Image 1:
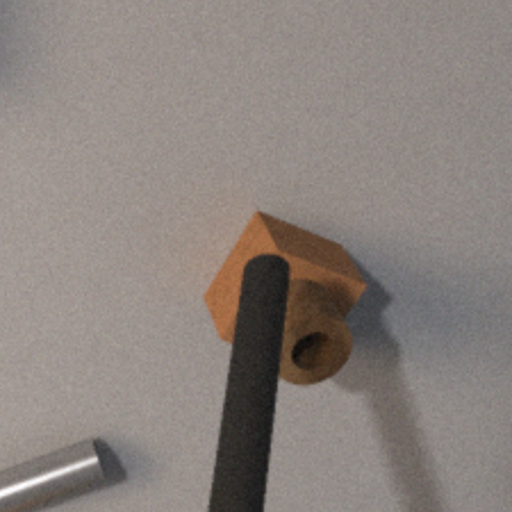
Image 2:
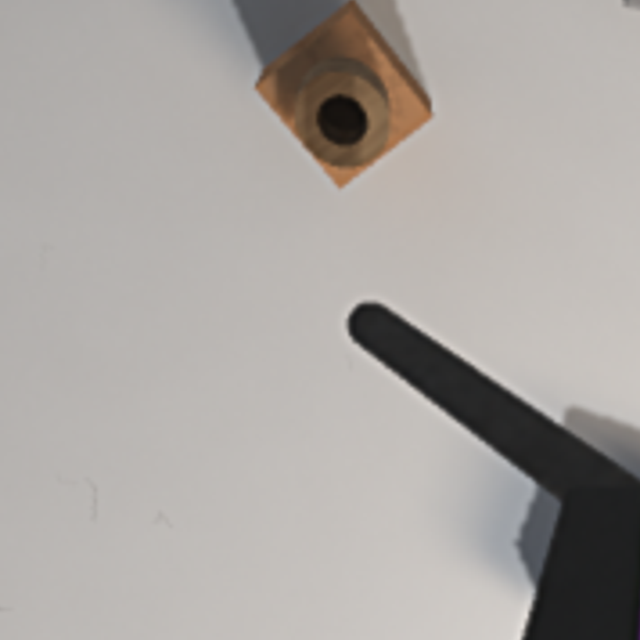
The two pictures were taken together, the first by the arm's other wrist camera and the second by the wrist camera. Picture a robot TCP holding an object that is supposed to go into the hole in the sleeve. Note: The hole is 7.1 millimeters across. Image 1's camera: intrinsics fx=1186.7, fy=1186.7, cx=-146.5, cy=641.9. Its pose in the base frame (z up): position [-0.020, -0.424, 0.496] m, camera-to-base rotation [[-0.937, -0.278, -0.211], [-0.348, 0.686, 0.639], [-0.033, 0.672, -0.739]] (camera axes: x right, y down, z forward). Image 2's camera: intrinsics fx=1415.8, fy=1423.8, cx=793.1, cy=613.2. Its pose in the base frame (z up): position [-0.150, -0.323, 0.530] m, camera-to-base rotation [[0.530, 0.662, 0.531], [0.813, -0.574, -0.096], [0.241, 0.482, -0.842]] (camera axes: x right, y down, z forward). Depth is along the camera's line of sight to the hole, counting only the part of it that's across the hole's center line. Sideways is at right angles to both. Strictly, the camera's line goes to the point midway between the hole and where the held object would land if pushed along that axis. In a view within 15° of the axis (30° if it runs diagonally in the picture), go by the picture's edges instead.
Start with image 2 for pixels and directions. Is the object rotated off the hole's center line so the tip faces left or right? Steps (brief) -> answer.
Tip at (370, 324)
50 mm back along its center line: (505, 423)
If it were straight, that would be at (366, 460)
The difference has a component of 143.1 px right
At about 8.8 px/mm, that's 143.1 / 8.8 = 16.3 mm
Its rear end leans asin(16.3 / 50) = 19° that way, so its tip points left
Answer: left
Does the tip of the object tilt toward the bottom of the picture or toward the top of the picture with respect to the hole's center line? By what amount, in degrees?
down, 2 deg
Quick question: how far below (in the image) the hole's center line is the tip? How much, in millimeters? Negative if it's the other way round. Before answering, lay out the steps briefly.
Tip at (370, 324), hole at (342, 120)
Gap along the axis ≈ 13.8 mm
Pushed straight in, it lands at (371, 296)
Its miss has a component of 177.9 px toward the bottom of the picture
Scale that way ≈ 6.9 px/mm
Offset = 177.9 / 6.9 = 25.8 mm
Answer: 25.8
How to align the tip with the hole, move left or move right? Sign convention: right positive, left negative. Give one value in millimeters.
-0.3
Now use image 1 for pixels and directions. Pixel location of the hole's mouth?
(312, 351)
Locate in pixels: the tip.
(266, 272)
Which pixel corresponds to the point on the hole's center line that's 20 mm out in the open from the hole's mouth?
(343, 413)
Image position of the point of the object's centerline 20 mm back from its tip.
(255, 360)
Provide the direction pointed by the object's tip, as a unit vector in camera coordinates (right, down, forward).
[0.27, -0.80, 0.54]
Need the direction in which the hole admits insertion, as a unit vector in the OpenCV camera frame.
[0.03, -0.67, 0.74]
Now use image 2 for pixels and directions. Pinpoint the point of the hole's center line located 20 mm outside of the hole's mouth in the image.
(338, 149)
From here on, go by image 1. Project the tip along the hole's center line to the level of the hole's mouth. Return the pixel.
(247, 234)
